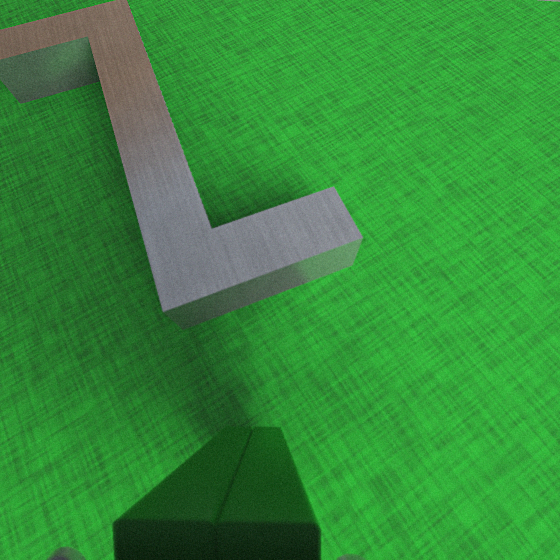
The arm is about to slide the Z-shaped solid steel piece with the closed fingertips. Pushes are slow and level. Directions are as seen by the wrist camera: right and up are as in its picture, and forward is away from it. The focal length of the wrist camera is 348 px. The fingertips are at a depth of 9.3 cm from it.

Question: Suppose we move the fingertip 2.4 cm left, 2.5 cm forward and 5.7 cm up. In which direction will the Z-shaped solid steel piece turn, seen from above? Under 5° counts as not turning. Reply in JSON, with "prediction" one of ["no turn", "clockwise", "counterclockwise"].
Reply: {"prediction": "no turn"}
